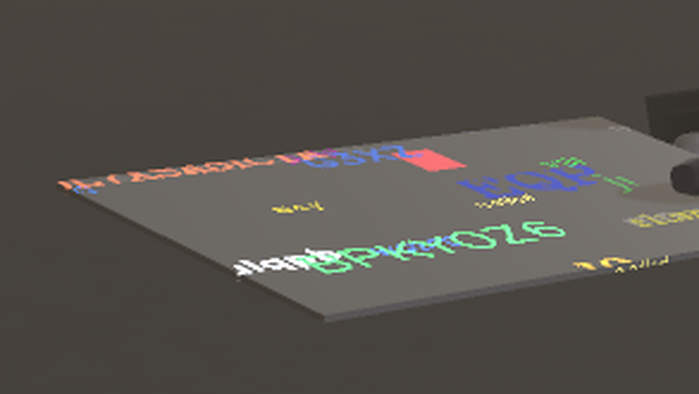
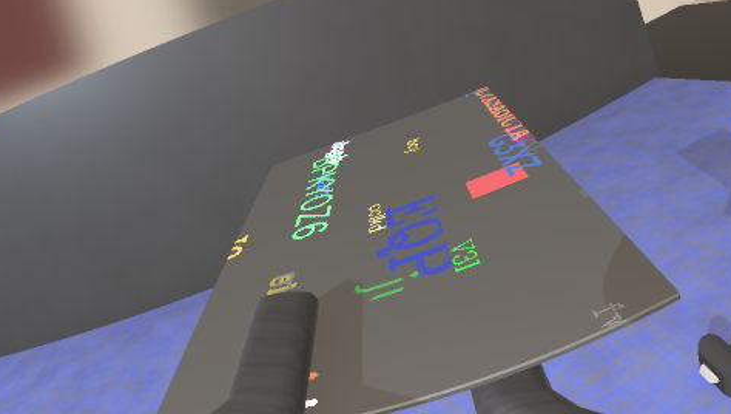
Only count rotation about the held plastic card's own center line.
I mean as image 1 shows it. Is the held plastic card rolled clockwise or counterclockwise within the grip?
Clockwise
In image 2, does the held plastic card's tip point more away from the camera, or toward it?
Away
